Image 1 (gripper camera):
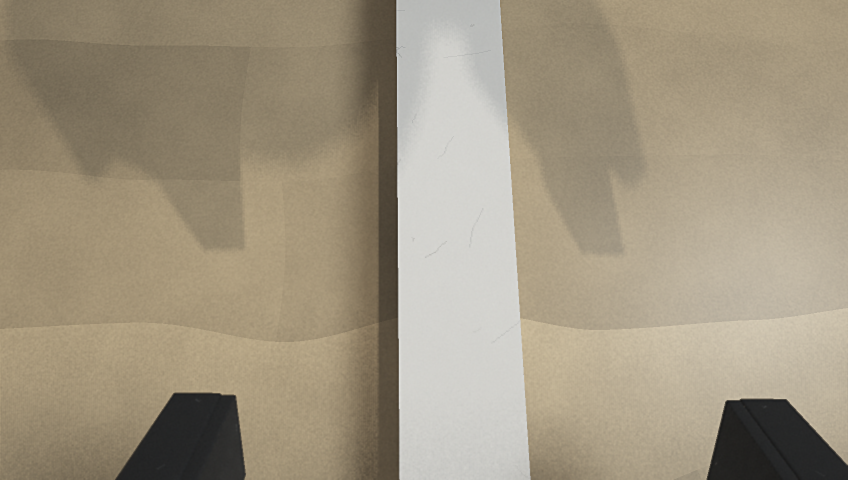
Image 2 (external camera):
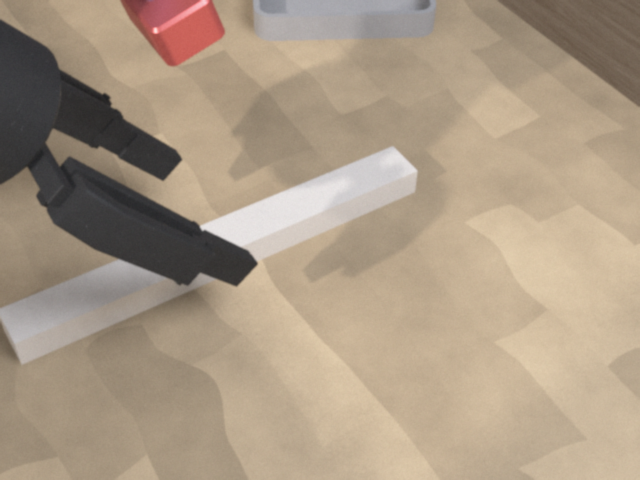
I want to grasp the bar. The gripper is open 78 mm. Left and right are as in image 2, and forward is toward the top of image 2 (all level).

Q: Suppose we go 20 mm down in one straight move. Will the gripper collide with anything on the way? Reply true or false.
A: false
